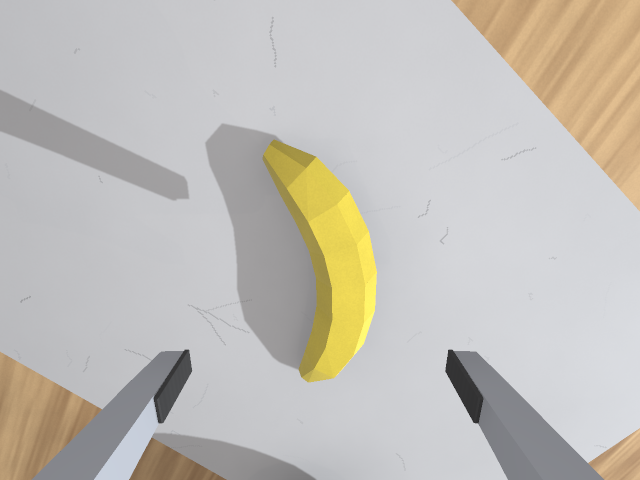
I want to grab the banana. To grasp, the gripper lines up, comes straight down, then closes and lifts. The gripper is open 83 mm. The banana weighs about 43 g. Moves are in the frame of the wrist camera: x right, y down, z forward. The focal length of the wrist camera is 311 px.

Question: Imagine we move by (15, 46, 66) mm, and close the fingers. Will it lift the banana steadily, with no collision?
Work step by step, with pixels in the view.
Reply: Open fingertips: (270, 398) and (425, 398)
Their height above the table: 6 mm
Way in: clear.
Between the pads: nothing. They close 8 mm to the side of it.
Answer: No.

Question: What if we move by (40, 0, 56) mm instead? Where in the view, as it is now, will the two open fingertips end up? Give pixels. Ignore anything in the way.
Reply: (315, 317) and (480, 317)

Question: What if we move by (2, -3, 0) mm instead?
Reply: (197, 350) and (452, 350)

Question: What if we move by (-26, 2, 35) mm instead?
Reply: (164, 333) and (354, 333)

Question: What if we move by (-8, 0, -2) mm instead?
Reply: (162, 362) and (423, 362)

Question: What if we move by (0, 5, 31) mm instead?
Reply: (221, 344) and (416, 344)

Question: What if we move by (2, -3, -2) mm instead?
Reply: (196, 353) and (455, 353)

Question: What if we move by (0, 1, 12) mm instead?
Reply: (205, 350) and (432, 350)
